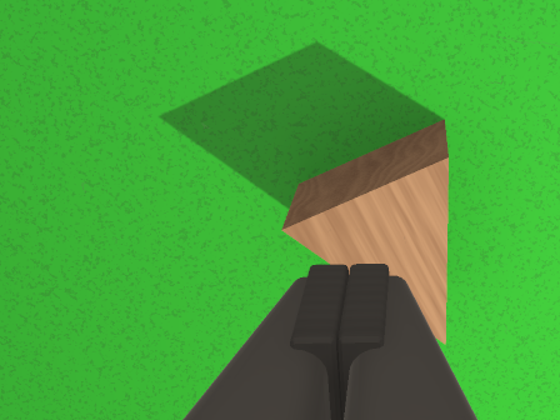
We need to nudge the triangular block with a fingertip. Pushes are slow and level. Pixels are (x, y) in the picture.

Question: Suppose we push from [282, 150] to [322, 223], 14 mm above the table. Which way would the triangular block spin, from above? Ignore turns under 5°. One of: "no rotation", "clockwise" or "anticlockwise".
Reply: anticlockwise
